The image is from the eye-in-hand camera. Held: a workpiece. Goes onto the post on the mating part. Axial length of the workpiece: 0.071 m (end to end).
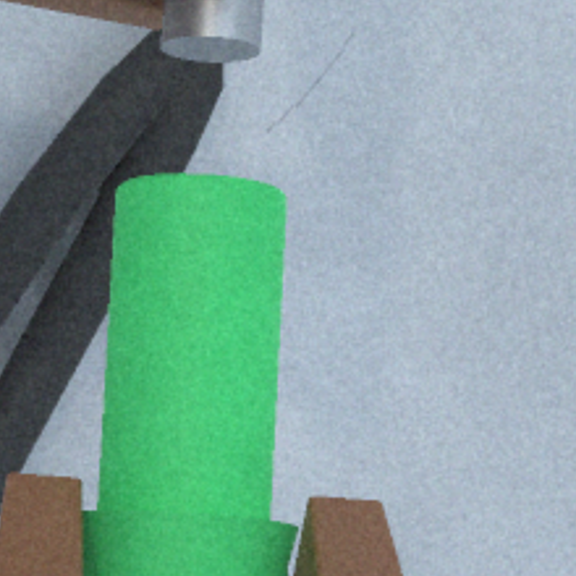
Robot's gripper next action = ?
It's lined up and straight, so slide it straight on.
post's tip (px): (210, 49)
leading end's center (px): (201, 190)
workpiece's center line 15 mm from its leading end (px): (189, 412)
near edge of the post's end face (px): (211, 36)
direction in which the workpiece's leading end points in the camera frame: [0.06, -0.99, 0.12]
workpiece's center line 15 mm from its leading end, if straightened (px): (187, 412)
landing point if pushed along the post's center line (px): (210, 49)
